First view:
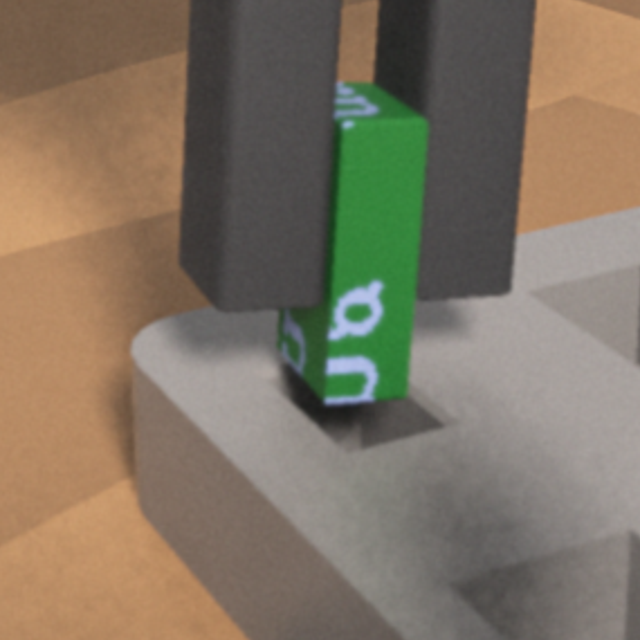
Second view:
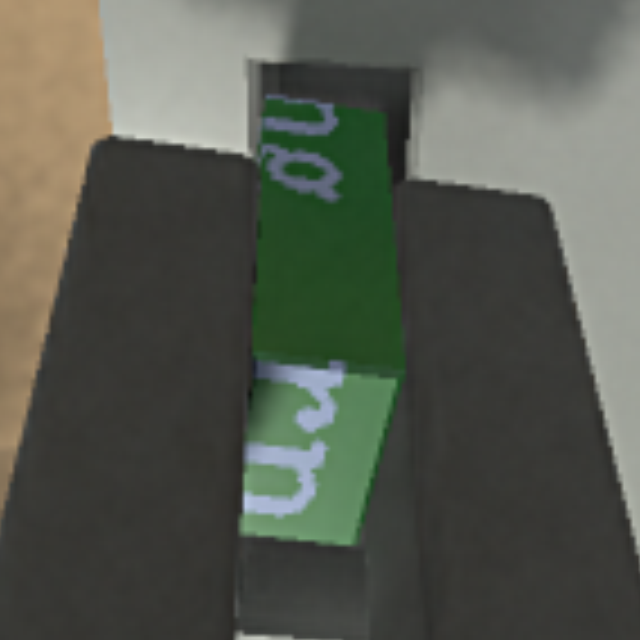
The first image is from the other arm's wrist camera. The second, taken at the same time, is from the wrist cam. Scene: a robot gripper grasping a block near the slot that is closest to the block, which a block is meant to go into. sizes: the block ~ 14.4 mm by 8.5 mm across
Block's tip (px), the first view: (339, 374)
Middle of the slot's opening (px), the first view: (355, 396)
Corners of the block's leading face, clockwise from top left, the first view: (281, 351), (351, 346), (401, 399), (327, 404)
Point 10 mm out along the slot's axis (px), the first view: (355, 307)
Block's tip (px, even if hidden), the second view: (308, 184)
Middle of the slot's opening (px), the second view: (333, 168)
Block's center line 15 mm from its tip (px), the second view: (308, 311)
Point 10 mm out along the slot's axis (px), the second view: (320, 251)
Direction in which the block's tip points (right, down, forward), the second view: [0.00, -0.59, 0.81]
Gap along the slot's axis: 3 mm
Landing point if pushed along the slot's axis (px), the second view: (312, 163)
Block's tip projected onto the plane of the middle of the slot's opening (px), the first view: (339, 398)
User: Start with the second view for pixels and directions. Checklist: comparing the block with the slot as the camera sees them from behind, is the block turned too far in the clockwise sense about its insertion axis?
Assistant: Yes
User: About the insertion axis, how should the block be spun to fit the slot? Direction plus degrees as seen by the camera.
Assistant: CCW 9°
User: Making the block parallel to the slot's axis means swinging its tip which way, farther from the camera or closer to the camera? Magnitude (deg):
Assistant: 4 degrees closer
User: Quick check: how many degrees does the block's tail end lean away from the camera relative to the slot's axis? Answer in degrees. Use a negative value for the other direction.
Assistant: -4
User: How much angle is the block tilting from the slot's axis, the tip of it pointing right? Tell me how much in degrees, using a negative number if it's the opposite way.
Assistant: -5
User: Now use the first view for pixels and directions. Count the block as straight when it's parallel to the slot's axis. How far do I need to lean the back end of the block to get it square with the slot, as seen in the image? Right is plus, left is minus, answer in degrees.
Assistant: -3°
